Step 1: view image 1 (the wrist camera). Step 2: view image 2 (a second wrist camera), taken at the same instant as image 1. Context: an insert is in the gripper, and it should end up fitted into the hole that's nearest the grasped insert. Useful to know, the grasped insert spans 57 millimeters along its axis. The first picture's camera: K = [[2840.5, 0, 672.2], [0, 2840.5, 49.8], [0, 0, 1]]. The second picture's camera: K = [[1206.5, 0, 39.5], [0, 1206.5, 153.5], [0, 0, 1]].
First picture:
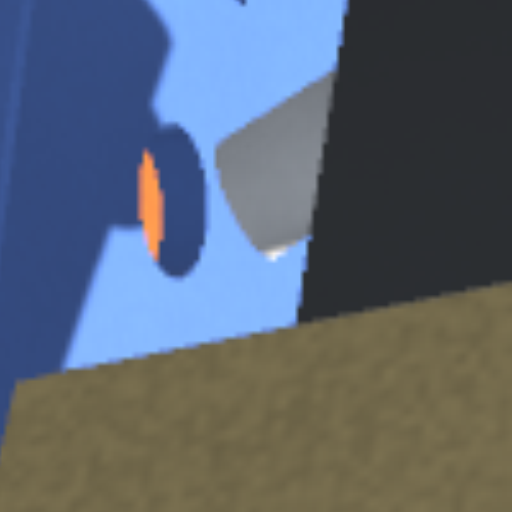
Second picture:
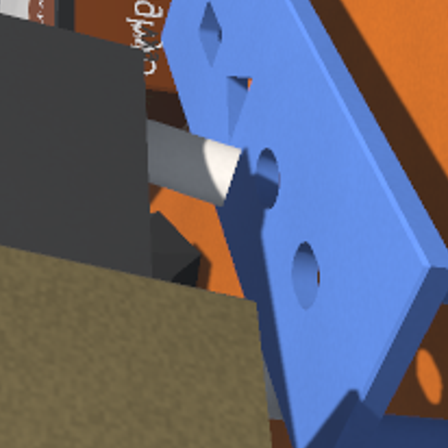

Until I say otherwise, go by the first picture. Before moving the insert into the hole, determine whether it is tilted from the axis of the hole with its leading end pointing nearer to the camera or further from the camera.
Nearer
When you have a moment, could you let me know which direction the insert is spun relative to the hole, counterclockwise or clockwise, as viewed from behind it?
Clockwise
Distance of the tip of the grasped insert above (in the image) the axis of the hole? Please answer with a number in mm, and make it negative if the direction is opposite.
-0.8
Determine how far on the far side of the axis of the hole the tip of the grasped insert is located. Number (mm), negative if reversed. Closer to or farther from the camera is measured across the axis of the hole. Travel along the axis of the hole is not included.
-0.5
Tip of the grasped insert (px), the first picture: (248, 198)
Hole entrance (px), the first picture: (174, 199)
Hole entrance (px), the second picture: (267, 178)
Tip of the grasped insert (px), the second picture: (231, 178)
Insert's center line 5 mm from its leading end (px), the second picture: (194, 165)
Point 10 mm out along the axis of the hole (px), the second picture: (192, 169)
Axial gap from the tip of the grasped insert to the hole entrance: 5.0 mm
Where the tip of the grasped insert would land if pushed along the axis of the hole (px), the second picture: (268, 182)
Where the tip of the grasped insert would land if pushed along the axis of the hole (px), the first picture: (173, 214)
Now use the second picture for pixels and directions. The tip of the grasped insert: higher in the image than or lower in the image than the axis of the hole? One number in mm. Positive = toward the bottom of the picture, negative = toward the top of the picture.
0.5
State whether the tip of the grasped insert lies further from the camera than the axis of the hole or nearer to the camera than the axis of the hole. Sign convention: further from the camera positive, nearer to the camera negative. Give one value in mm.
-0.8
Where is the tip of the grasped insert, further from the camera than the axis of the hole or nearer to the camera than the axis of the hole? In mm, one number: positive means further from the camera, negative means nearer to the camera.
-0.8
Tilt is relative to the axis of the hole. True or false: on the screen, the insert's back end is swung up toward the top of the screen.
True
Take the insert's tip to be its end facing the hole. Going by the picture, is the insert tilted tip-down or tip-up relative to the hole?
tip-down
